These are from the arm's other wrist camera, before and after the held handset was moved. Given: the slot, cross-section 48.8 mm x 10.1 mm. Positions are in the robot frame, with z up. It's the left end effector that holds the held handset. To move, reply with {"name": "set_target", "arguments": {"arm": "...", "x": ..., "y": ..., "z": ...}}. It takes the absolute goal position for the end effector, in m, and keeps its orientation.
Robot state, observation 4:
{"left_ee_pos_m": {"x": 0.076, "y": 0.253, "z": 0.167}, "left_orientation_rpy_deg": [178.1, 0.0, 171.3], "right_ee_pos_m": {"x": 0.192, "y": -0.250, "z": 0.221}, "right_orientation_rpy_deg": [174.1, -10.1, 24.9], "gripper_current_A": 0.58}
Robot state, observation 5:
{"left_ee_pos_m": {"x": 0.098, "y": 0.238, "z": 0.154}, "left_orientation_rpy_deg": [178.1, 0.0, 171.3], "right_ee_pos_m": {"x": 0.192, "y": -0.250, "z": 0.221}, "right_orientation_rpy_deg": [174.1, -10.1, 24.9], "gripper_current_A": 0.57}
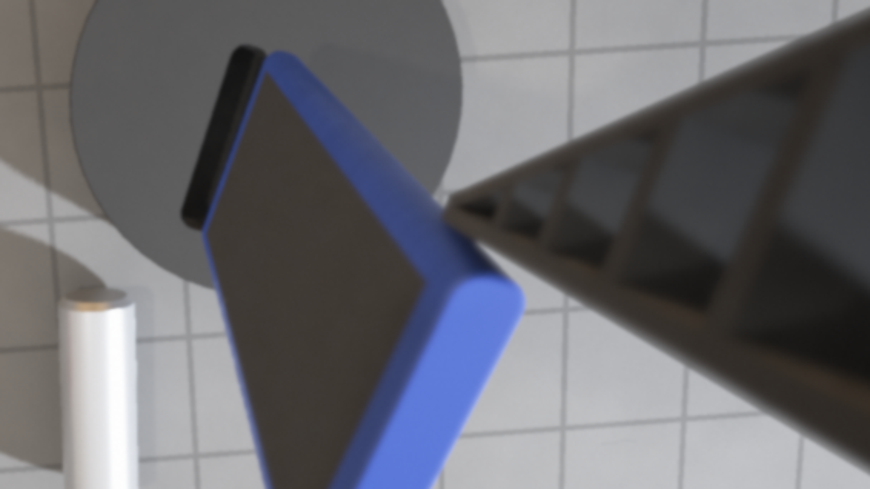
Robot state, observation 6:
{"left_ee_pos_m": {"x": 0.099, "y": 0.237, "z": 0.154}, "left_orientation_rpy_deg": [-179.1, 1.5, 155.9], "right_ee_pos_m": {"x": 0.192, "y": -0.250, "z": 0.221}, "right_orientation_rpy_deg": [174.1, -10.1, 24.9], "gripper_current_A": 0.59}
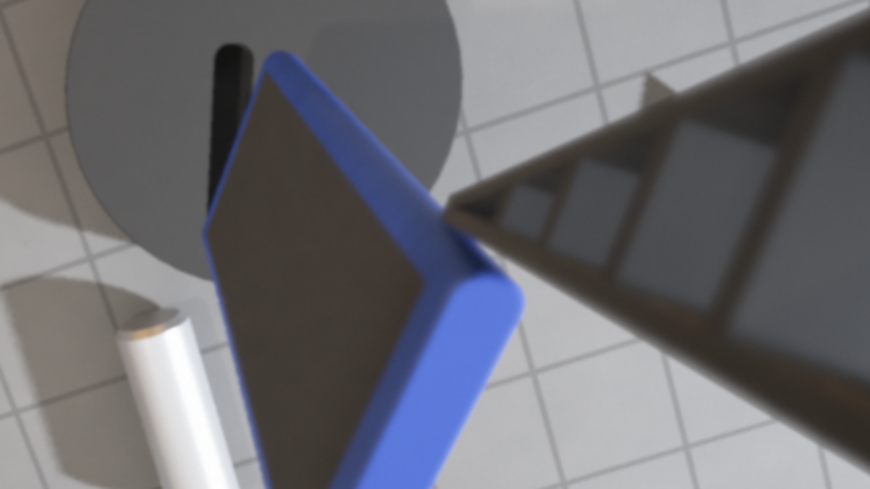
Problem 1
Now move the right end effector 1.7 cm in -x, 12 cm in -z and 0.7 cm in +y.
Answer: {"name": "set_target", "arguments": {"arm": "right", "x": 0.175, "y": -0.243, "z": 0.101}}
